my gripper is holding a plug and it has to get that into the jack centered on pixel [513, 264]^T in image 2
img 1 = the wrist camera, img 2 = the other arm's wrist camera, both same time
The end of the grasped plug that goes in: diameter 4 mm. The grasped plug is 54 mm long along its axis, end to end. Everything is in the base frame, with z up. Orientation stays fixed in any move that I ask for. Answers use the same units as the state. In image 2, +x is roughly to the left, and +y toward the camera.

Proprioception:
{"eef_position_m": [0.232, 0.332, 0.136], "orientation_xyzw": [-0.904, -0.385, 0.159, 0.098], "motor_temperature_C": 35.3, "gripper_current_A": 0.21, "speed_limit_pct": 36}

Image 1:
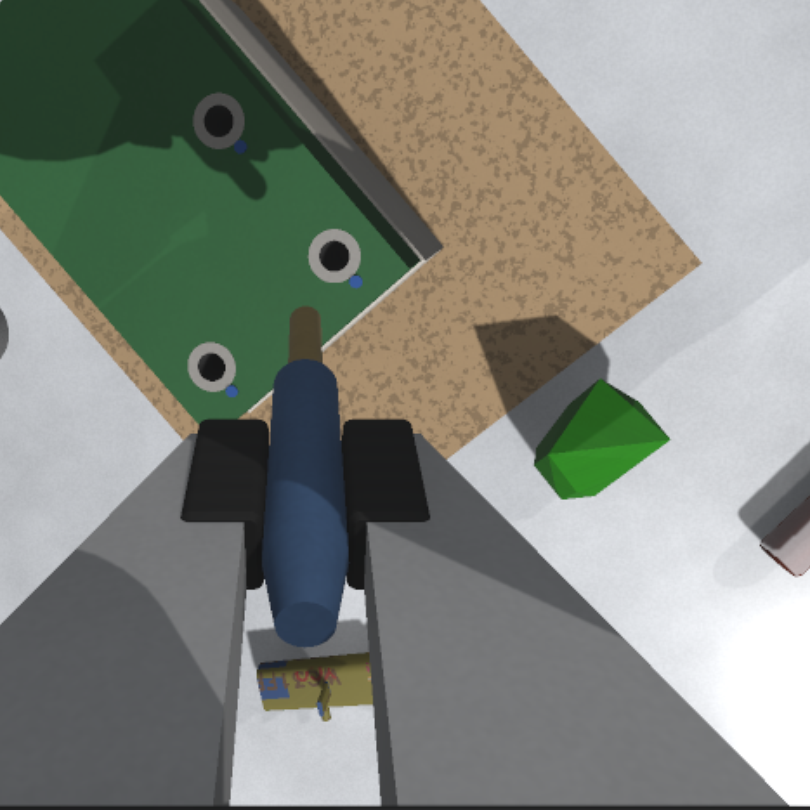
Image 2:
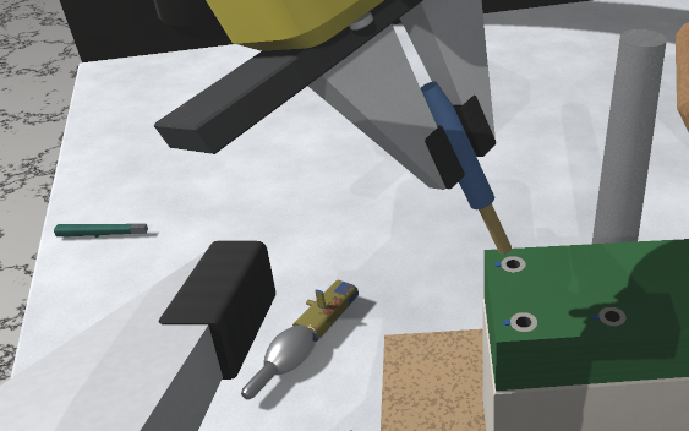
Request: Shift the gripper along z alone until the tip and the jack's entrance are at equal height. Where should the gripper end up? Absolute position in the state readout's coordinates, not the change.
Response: [0.232, 0.332, 0.111]
